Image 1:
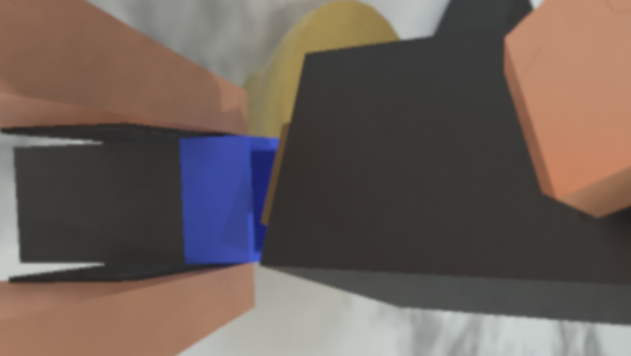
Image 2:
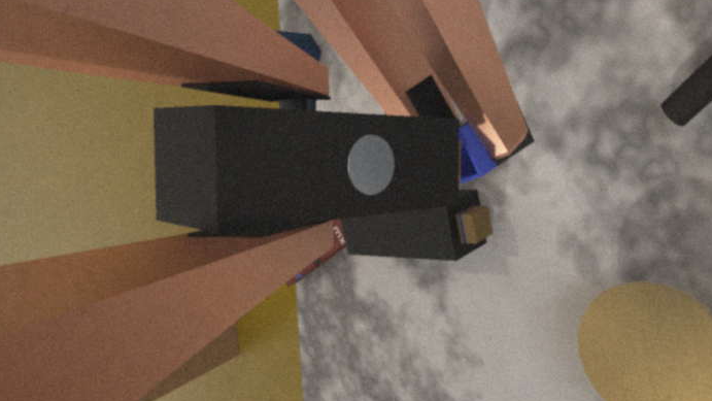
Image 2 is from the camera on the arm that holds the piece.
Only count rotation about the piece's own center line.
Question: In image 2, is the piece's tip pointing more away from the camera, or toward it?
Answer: away
